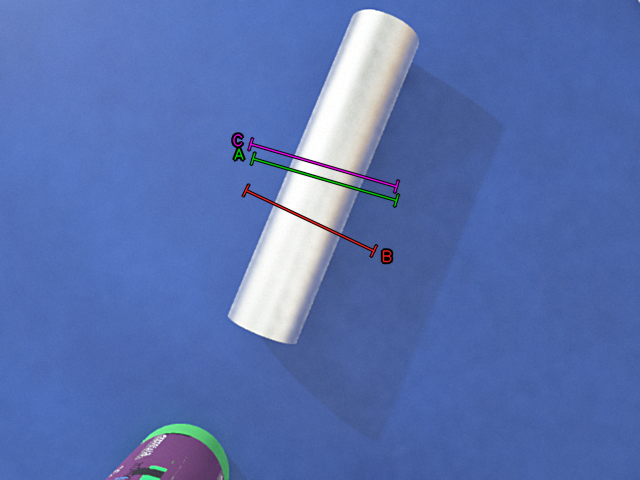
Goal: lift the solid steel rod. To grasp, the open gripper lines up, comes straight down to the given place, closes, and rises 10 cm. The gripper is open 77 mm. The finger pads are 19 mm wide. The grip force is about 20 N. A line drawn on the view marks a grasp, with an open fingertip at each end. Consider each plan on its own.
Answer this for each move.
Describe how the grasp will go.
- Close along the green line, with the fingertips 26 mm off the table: It slips out of the fingers as they lift.
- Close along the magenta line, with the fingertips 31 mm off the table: It slips out of the fingers as they lift.
